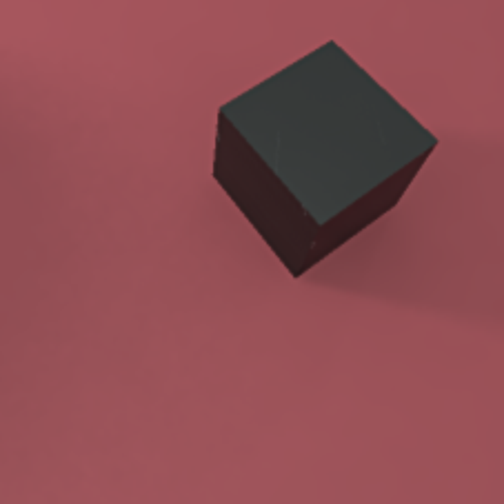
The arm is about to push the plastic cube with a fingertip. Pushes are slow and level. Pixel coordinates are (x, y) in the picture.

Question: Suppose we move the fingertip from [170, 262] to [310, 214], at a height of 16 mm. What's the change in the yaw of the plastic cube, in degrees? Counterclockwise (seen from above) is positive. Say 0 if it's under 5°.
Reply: 19
